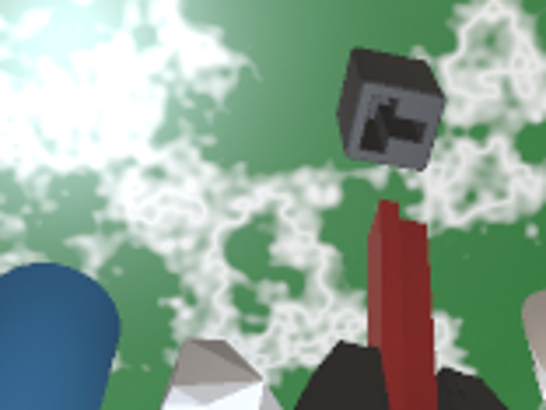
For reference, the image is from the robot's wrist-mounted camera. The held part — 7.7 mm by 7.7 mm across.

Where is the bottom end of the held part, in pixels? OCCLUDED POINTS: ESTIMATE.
[399, 223]
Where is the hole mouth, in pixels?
[395, 127]
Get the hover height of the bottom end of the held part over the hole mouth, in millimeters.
7.9
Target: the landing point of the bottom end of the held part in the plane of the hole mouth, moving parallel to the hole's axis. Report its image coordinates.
[392, 199]
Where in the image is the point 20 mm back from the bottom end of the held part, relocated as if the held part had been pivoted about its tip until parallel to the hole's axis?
[419, 299]
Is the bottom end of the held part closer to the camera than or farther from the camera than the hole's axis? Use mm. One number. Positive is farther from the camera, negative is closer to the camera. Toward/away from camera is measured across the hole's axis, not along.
11.4
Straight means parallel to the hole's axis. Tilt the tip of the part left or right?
Left
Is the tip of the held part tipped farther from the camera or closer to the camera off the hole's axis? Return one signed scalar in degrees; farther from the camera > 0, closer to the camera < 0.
-8
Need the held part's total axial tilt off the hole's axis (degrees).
12
